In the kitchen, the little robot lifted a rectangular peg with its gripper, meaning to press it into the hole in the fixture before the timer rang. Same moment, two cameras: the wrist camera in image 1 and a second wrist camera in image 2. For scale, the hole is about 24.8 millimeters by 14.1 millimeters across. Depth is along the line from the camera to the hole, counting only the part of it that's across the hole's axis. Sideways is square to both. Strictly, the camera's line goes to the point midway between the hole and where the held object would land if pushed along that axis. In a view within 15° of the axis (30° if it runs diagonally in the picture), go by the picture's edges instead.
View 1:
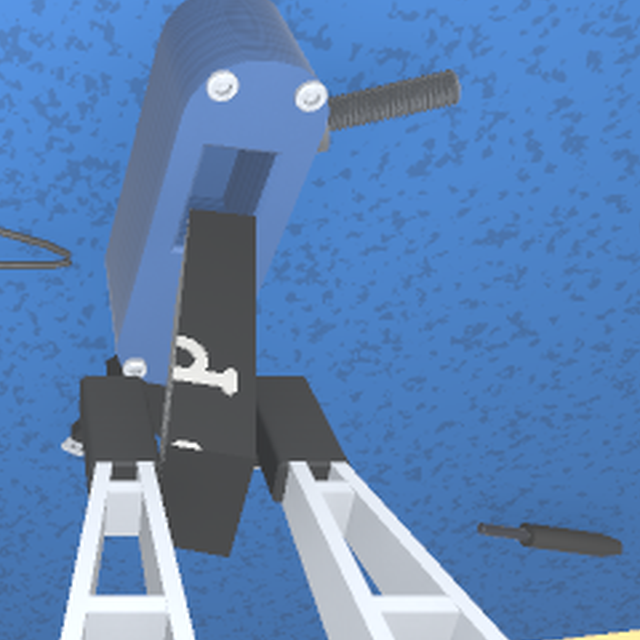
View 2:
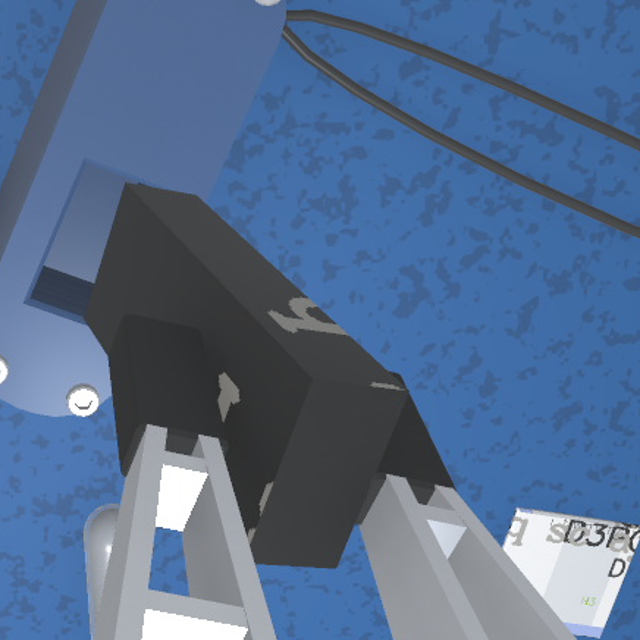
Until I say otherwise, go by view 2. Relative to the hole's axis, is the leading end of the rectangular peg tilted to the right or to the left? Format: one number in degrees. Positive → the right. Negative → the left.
-9
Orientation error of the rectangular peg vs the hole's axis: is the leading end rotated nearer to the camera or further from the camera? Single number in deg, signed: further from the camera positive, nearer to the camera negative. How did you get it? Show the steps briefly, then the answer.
Leading end at (139, 257)
50 mm back along its center line: (292, 438)
If it were straight, that would be at (208, 412)
The difference has a component of 60.3 px further from the camera
At about 8.0 px/mm, that's 60.3 / 8.0 = 7.5 mm
Its tail end leans asin(7.5 / 50) = 9° that way, so its leading end points nearer to the camera
Answer: -9
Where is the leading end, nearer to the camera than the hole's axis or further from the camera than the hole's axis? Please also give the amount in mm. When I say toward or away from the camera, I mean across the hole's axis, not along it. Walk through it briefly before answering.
View 2: leading end at (139, 257), hole at (97, 247)
View 1: leading end at (213, 260), hole at (224, 204)
Let g be the gap along the axis, d the offset away from view 2's camera, and s the offset to the right in view 2
s ≈ 5.5 mm
In view 2 it looks 3.4 mm out along the axis: 0.35 g + 0.94 d - 0.04 s = 3.4
In view 1 it looks 9.7 mm out along the axis: 0.61 g - 0.77 d + 0.18 s = 9.7
Solving: g = 13.0 mm, d = -1.0 mm
Answer: Nearer, 1.0 mm
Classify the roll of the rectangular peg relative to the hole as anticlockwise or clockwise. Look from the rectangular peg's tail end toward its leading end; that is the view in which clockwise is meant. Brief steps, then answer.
Across its leading end, its midline runs from (118, 323) to (161, 188)
Matched to the hole, that would run from (110, 321) to (169, 190)
So it's rolled about 7° anticlockwise
Answer: Anticlockwise
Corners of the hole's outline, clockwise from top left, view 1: (206, 148), (278, 155), (240, 255), (175, 249)
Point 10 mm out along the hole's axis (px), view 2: (105, 269)
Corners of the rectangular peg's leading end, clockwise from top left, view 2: (125, 182), (196, 194), (152, 328), (83, 318)
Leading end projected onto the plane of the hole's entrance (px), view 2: (127, 230)
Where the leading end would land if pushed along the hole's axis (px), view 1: (202, 220)
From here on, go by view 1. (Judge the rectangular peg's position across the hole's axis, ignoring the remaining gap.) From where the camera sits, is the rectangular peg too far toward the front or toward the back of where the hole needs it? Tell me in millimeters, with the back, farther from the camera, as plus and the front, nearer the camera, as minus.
+2.3 mm
